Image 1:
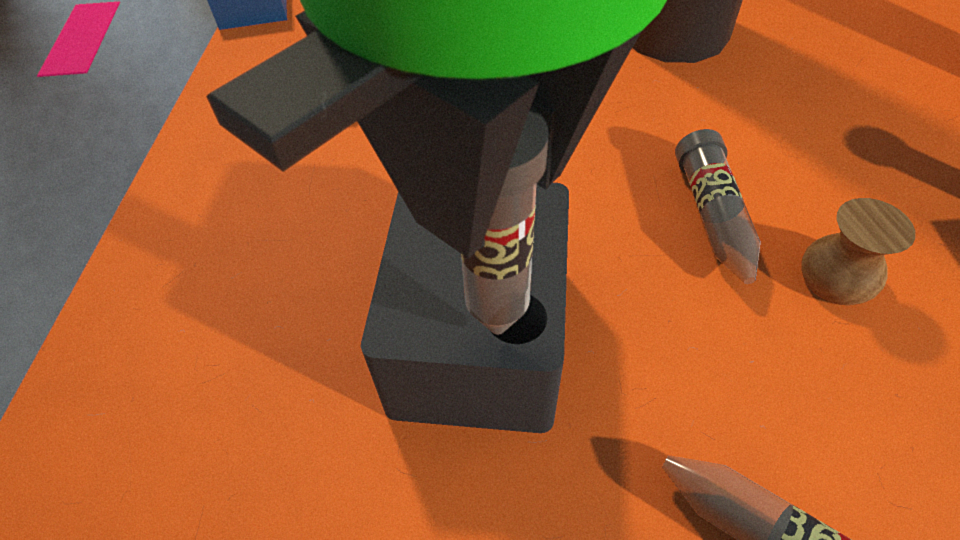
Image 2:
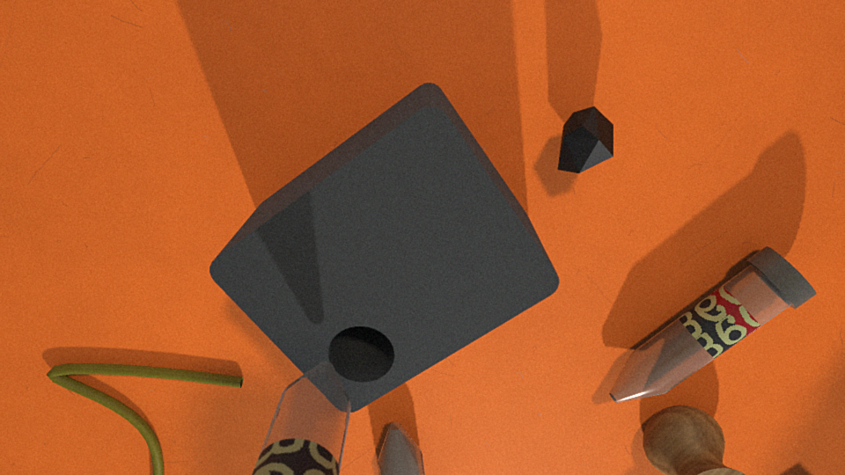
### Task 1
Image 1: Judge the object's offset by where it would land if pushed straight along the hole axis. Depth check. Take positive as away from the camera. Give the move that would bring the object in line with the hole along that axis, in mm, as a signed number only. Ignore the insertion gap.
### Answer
+8
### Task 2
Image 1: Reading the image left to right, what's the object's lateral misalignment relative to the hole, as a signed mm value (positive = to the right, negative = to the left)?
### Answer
-6 mm
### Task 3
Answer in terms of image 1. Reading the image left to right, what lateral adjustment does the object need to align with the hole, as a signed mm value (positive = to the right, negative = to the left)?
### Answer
+6 mm
